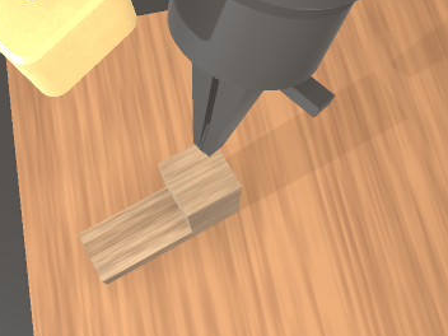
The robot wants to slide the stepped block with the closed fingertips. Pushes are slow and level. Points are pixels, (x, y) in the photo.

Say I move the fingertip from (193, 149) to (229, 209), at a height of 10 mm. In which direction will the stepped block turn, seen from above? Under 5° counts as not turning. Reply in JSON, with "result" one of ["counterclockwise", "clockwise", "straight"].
{"result": "clockwise"}
